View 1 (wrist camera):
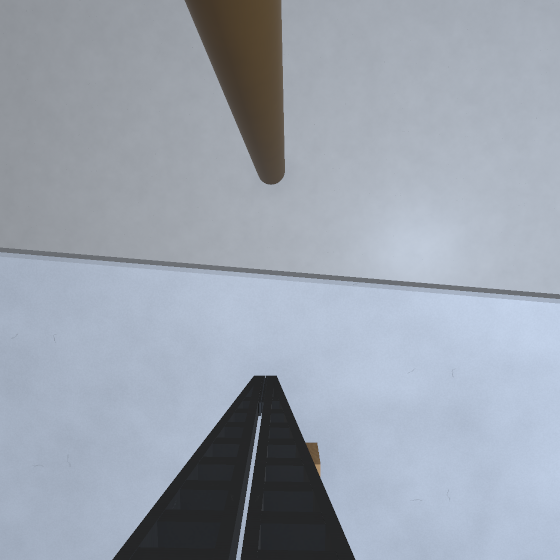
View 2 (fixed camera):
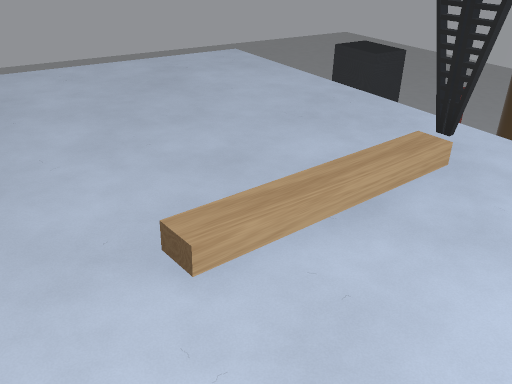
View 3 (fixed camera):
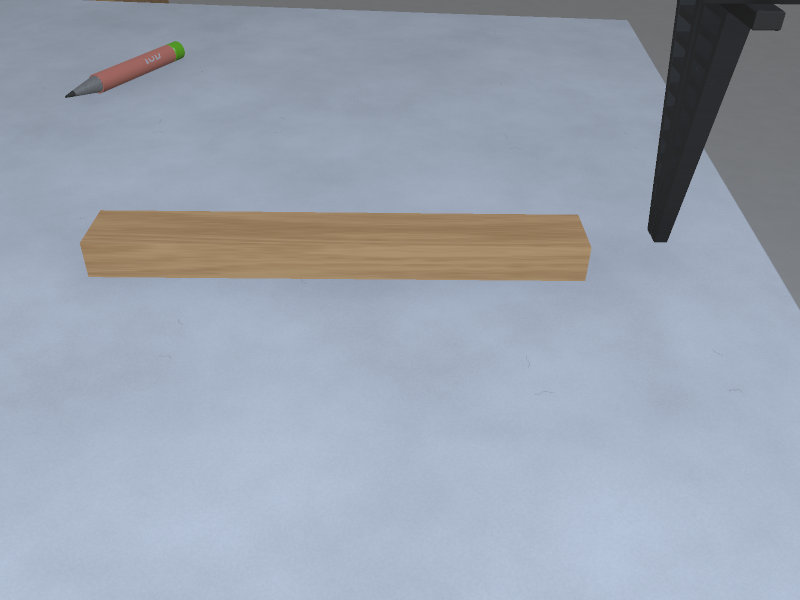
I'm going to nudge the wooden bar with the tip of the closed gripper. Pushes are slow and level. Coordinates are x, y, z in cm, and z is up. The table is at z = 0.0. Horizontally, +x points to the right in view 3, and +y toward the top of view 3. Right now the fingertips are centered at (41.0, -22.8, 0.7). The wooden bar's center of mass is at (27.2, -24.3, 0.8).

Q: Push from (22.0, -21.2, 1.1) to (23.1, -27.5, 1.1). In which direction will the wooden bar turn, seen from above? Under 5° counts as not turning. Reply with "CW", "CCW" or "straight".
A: CCW
